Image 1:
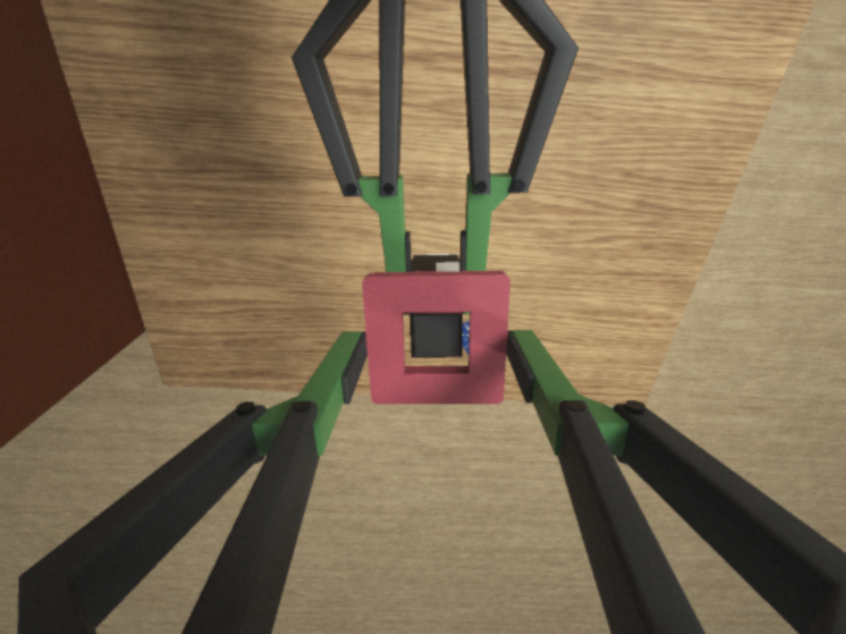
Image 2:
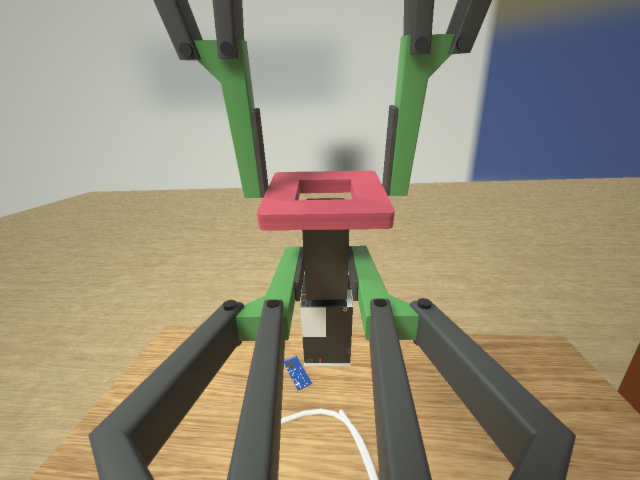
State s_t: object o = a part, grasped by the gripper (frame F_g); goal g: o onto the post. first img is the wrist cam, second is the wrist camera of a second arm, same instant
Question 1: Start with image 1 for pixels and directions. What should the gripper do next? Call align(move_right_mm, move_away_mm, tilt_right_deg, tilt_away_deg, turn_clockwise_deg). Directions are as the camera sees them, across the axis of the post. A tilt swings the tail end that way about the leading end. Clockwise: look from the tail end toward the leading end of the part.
align(0.0, 0.0, 0, 0, 0)

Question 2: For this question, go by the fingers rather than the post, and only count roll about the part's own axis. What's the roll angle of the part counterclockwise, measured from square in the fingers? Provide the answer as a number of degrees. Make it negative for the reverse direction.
0
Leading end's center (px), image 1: [436, 336]
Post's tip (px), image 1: [436, 335]
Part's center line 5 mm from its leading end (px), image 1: [436, 341]
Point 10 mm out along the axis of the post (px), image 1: [436, 345]
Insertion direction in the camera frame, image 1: [0.03, -0.35, 0.94]
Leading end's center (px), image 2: [325, 203]
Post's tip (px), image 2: [325, 205]
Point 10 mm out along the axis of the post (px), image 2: [325, 186]
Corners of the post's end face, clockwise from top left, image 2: [307, 198], [342, 197], [345, 212], [305, 213]
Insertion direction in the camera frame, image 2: [0.02, 0.86, 0.50]
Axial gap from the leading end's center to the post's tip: 1.2 mm
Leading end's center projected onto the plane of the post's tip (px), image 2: [325, 205]
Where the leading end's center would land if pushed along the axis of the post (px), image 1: [436, 335]
